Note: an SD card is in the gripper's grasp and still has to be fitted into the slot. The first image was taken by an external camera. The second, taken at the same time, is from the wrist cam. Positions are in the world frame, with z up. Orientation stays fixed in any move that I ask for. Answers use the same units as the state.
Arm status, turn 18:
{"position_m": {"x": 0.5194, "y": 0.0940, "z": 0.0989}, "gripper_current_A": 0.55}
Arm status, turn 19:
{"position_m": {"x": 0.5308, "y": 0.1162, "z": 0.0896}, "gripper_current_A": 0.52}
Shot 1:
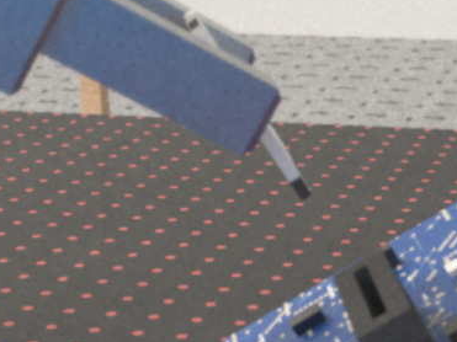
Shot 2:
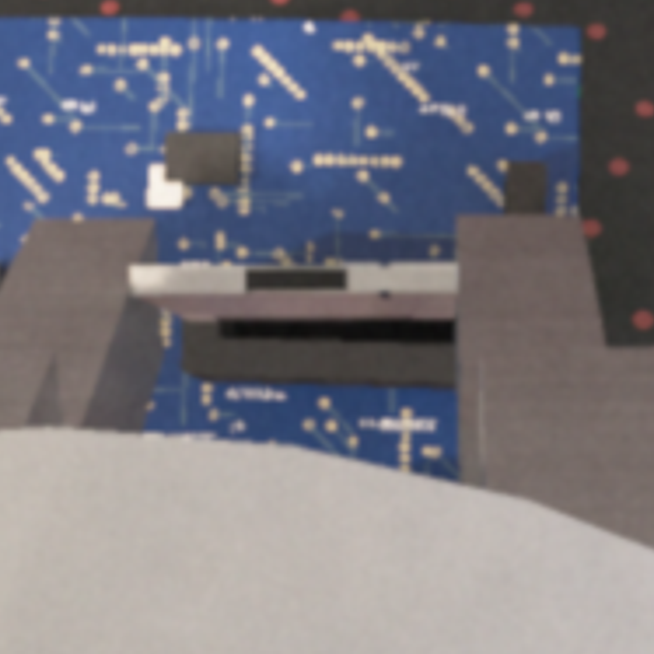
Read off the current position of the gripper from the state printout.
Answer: {"x": 0.5308, "y": 0.1162, "z": 0.0896}
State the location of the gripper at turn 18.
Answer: {"x": 0.5194, "y": 0.0940, "z": 0.0989}
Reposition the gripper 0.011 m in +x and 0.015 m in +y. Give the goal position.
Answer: {"x": 0.5418, "y": 0.1312, "z": 0.0896}
